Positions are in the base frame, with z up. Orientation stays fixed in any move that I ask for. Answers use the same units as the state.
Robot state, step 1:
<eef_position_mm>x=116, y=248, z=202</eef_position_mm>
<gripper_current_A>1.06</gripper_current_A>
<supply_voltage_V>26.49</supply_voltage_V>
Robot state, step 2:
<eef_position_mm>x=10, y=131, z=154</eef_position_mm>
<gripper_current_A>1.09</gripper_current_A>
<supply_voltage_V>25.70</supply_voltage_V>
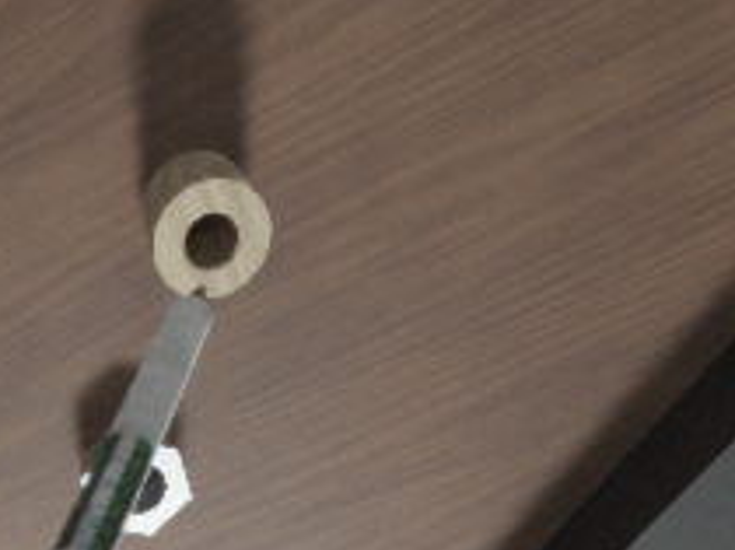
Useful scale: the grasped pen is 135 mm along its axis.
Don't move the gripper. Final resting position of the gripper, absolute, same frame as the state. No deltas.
x=10, y=131, z=154

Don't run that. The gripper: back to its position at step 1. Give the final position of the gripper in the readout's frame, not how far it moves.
x=116, y=248, z=202
